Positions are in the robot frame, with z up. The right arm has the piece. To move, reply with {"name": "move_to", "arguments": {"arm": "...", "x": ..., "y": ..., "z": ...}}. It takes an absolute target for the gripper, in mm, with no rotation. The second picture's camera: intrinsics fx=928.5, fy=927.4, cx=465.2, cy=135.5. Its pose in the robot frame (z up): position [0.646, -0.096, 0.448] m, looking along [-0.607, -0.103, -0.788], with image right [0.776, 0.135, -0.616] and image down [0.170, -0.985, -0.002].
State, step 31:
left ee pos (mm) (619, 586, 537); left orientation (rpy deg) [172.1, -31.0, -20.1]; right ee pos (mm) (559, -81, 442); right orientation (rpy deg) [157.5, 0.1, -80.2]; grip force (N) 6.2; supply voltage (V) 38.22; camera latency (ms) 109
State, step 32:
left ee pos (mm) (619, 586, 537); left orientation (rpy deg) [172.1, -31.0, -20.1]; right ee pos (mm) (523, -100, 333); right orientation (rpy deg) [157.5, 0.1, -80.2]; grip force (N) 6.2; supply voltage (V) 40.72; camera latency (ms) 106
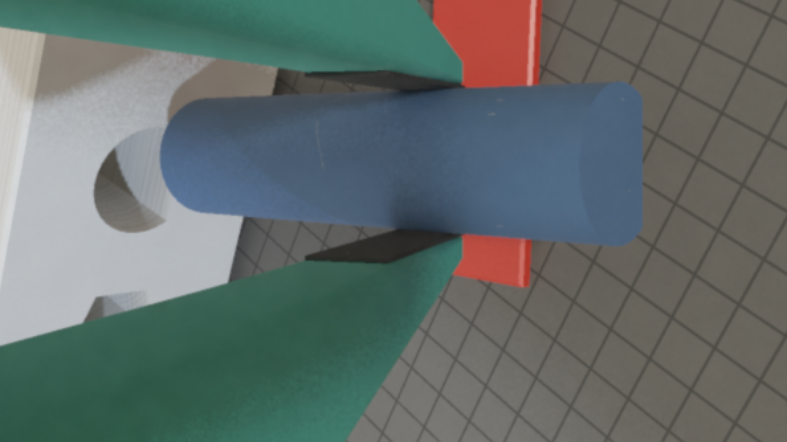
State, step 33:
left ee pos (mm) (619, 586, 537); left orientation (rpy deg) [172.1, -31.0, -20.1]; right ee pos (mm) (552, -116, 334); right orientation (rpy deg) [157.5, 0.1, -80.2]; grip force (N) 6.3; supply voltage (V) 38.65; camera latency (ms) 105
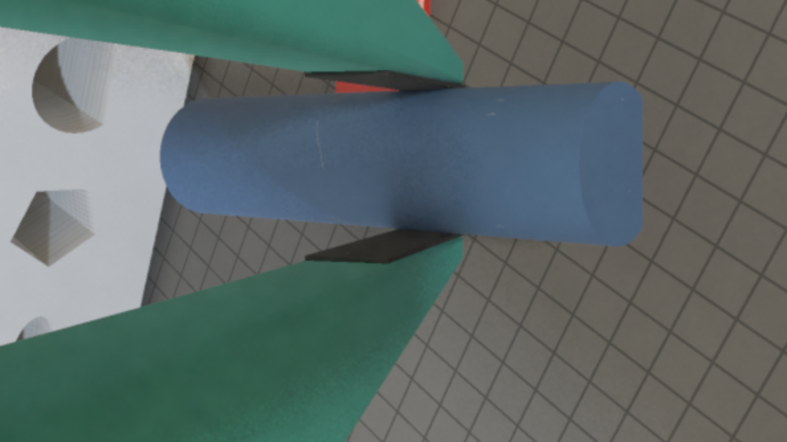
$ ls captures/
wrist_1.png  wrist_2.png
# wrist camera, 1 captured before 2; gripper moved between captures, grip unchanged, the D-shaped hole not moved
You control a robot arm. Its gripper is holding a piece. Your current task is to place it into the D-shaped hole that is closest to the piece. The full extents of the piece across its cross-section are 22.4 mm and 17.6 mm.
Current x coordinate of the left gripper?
619

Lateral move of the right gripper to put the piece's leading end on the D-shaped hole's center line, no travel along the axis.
{"name": "move_to", "arguments": {"arm": "right", "x": 552, "y": -116, "z": 336}}
